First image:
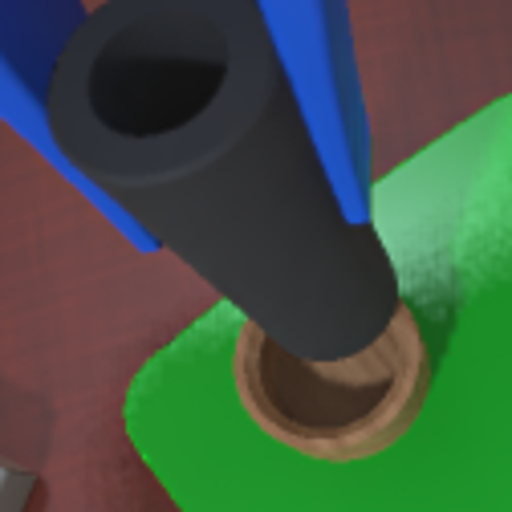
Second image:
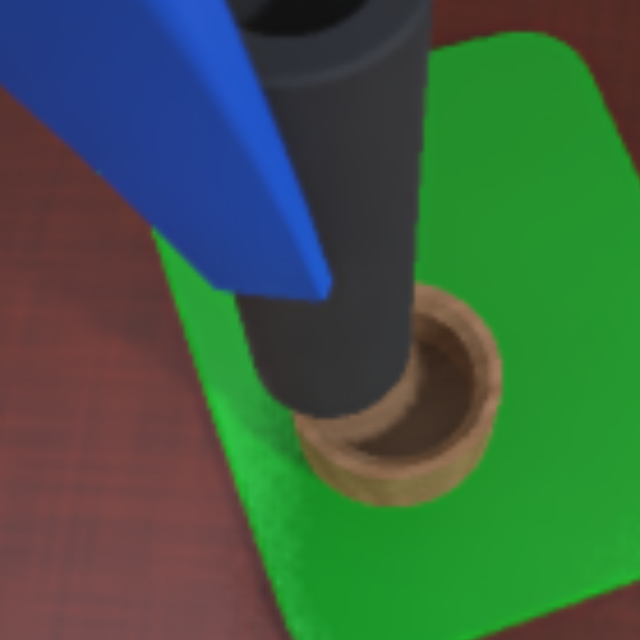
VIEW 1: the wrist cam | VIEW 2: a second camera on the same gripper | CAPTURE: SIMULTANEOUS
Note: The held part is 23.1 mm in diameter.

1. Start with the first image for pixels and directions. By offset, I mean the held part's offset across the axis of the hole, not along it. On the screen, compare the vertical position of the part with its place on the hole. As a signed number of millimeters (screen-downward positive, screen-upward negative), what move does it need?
+10.0 mm
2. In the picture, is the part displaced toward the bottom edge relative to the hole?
No
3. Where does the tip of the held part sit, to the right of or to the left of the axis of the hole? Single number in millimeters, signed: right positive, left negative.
1.0
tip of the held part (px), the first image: x=328, y=294
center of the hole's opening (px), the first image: x=325, y=357
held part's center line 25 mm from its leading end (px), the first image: x=294, y=250
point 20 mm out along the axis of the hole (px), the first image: x=298, y=330
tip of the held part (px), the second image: x=331, y=344
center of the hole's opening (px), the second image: x=394, y=377
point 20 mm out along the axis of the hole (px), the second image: x=395, y=323
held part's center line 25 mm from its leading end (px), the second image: x=322, y=269
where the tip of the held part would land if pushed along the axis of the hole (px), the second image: x=332, y=353
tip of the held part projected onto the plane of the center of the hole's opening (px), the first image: x=332, y=299
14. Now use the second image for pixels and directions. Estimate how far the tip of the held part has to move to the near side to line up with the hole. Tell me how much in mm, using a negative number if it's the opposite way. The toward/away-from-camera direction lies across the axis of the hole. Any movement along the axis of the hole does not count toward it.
4.6
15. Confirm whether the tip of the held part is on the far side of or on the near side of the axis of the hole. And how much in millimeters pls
far side, 4.6 mm
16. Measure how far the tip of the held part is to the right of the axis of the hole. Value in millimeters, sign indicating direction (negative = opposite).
-8.9
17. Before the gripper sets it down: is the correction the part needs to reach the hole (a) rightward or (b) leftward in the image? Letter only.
a
